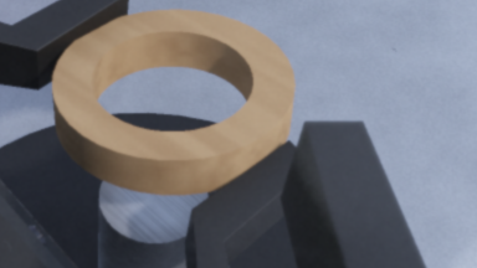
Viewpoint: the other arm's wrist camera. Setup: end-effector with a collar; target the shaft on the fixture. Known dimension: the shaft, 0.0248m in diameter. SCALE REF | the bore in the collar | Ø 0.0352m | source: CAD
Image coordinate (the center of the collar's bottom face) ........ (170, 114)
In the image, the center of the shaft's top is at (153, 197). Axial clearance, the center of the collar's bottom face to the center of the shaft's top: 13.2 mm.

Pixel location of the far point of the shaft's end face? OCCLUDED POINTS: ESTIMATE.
(157, 154)
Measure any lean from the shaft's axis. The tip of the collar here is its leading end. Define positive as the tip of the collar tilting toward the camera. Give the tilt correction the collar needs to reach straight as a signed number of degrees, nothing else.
-11
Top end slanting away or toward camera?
away
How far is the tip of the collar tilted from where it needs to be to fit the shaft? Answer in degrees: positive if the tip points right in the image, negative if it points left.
+3°
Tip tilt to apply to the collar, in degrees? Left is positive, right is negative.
+3°
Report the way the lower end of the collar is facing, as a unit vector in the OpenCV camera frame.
[0.10, 0.73, 0.68]
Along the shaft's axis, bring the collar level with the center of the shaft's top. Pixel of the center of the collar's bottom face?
(167, 149)
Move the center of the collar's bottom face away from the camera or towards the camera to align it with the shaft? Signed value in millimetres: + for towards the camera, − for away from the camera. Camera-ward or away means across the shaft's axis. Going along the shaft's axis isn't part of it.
14.1
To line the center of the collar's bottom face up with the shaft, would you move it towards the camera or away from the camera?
Towards
